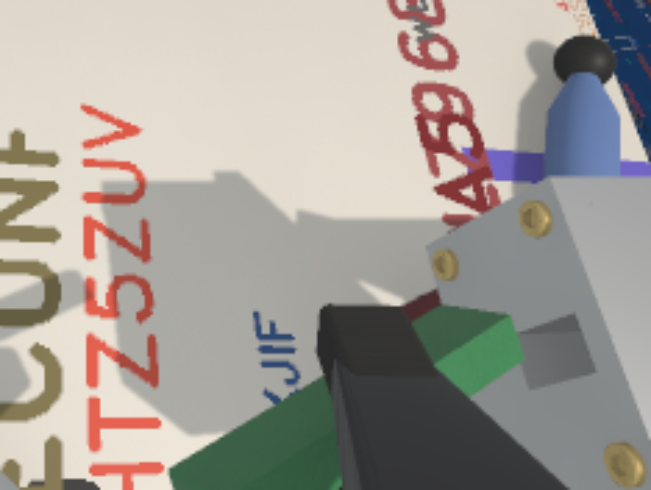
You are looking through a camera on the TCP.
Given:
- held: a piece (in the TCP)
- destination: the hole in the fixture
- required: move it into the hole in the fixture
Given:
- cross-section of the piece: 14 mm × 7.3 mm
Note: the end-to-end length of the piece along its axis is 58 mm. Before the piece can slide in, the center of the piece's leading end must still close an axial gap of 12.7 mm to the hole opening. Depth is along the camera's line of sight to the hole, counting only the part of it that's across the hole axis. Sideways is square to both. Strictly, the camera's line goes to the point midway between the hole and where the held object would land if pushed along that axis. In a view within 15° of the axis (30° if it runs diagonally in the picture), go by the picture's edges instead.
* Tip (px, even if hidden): (483, 329)
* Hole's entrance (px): (551, 352)
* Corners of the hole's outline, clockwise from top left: (511, 335), (574, 312), (597, 372), (529, 390)
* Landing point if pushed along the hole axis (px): (546, 325)
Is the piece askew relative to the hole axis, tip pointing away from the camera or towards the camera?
Away
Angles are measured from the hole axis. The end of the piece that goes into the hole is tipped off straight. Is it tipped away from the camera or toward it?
away
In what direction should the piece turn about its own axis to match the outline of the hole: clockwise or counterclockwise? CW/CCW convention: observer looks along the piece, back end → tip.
Counterclockwise
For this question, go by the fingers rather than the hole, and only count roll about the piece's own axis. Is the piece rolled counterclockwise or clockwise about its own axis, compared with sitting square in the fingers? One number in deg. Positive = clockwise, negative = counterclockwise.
-22
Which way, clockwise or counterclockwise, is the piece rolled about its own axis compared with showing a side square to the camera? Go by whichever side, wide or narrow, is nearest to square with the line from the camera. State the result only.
Clockwise
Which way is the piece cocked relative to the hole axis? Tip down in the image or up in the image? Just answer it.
Up
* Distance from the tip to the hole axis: 4.3 mm
